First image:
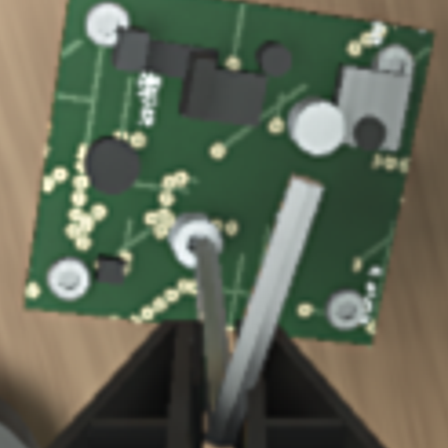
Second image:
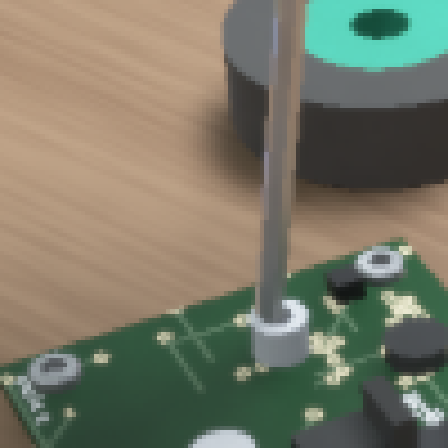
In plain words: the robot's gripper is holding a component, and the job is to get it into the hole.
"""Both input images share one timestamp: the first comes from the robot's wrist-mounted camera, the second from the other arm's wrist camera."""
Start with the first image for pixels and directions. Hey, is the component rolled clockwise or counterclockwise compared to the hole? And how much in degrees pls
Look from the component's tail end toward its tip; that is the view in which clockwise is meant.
Can't tell exactly from this view: somewhere between 22° clockwise and 15° counterclockwise. A closer look or another angle would help.
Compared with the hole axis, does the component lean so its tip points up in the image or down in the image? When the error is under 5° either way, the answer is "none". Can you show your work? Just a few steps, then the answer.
Tip at [205, 247]
50 mm back along its center line: [215, 356]
If it were straight, that would be at [287, 369]
The difference has a component of 15.6 px up in the image
At about 8.58 px/mm, that's 15.6 / 8.58 = 1.8 mm
Its tail end leans asin(1.8 / 50) = 2° that way, so its tip points down in the image
So: none
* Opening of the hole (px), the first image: [198, 244]
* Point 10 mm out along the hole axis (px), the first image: [211, 264]
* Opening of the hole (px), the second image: [278, 316]
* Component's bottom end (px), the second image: [269, 314]
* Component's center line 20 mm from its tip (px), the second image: [280, 161]
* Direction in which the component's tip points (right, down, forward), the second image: [-0.16, 0.80, 0.57]
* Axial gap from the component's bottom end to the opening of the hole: 0.4 mm
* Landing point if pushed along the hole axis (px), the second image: [269, 317]
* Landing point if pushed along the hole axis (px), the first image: [204, 247]
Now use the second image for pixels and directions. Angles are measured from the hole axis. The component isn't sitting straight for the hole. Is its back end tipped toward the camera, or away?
Away
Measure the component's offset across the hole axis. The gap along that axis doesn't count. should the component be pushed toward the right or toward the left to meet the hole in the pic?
toward the right
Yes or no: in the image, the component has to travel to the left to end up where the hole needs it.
No
